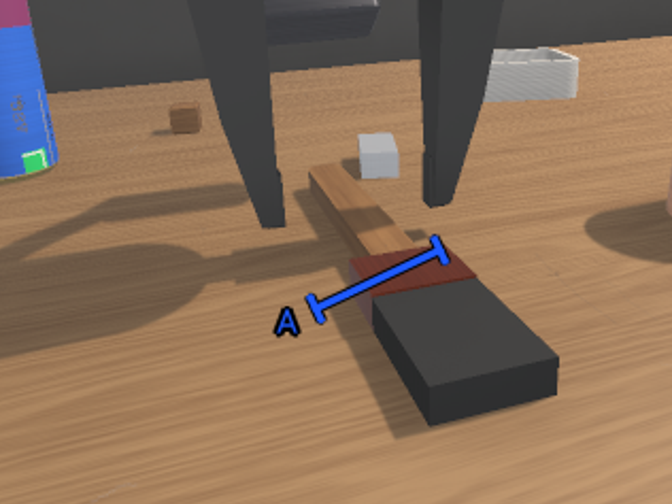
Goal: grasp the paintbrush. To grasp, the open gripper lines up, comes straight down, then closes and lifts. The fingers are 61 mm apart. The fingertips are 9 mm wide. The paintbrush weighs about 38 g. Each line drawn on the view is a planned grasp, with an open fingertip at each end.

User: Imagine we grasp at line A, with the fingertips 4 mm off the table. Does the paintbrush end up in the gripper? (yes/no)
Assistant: yes
